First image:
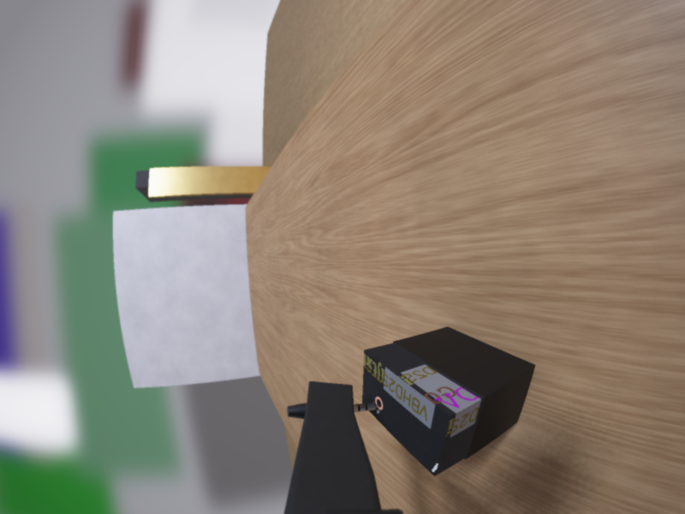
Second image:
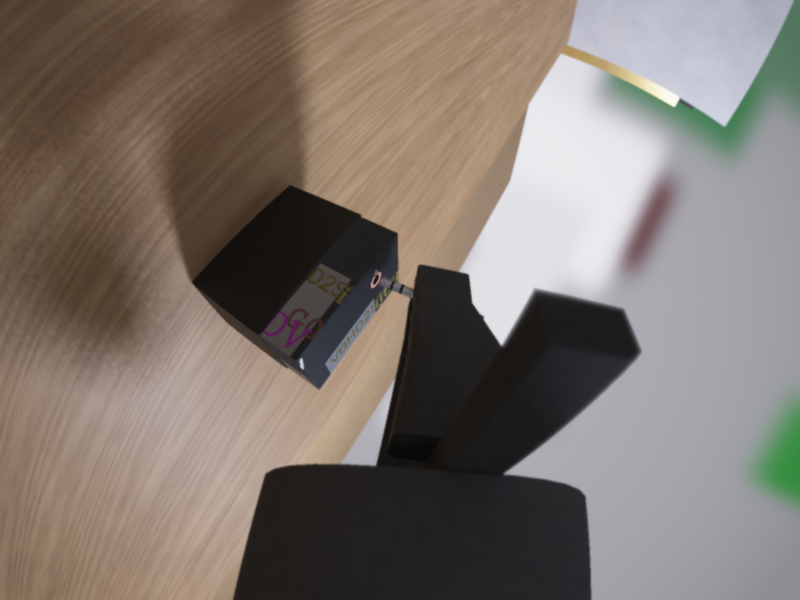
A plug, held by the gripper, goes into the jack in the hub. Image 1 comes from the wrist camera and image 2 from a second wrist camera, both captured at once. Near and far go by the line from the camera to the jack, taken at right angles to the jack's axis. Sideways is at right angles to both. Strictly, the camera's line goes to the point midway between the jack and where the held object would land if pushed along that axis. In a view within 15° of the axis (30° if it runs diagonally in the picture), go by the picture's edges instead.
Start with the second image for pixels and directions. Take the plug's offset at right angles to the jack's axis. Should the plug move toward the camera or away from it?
away
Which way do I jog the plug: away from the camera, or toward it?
away
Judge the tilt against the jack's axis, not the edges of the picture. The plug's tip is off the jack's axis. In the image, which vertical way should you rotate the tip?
Up
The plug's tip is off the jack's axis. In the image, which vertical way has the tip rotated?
Down
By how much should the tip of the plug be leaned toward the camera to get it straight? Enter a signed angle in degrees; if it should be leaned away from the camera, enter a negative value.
-10°
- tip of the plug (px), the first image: [375, 405]
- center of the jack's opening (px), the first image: [379, 403]
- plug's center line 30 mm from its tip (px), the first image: [307, 410]
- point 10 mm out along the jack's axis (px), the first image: [359, 409]
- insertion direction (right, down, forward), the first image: [0.90, -0.06, 0.42]
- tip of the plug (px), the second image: [380, 280]
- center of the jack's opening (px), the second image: [375, 279]
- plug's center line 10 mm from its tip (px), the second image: [406, 291]
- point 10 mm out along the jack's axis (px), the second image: [399, 292]
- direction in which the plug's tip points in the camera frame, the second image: [-0.92, -0.38, 0.09]
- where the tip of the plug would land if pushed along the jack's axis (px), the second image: [375, 278]
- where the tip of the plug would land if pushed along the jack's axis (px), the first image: [378, 404]
